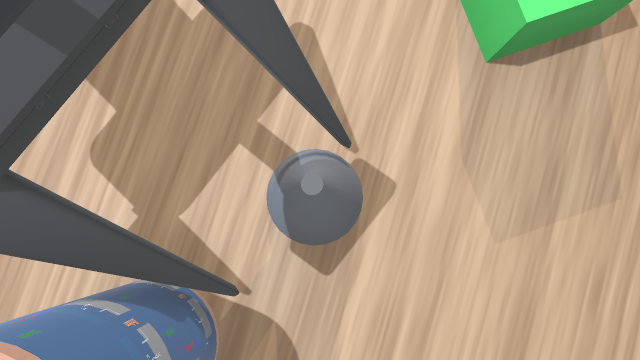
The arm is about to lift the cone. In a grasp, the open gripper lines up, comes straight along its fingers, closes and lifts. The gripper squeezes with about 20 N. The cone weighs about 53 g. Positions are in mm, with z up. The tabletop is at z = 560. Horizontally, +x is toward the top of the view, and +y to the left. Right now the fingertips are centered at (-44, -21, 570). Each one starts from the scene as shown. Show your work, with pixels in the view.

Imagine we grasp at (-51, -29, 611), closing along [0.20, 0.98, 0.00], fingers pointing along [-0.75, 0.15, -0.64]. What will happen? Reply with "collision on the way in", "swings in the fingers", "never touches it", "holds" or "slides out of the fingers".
Open fingertips: (195, 208) and (412, 253)
Their height above the table: 51 mm
Way in: clear.
The fingers overlap it by 28 mm from their tips.
Width at the pads: 12 mm
Once gripped, the pads press on it about 25° from head-on.
Weight: about 53 g
Center of mass: (314, 193)
The pads can hold that.
Answer: holds

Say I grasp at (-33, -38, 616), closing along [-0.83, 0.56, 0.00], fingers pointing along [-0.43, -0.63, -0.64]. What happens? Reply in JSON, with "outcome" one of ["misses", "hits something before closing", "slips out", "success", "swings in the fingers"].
Open fingertips: (260, 280) and (386, 94)
Their height above the table: 56 mm
Way in: clear.
The fingers overlap it by 14 mm from their tips.
Width at the pads: 16 mm
Once gripped, the pads press on it about 20° from head-on.
Weight: about 53 g
Center of mass: (314, 193)
The pads can hold that.
Answer: {"outcome": "success"}
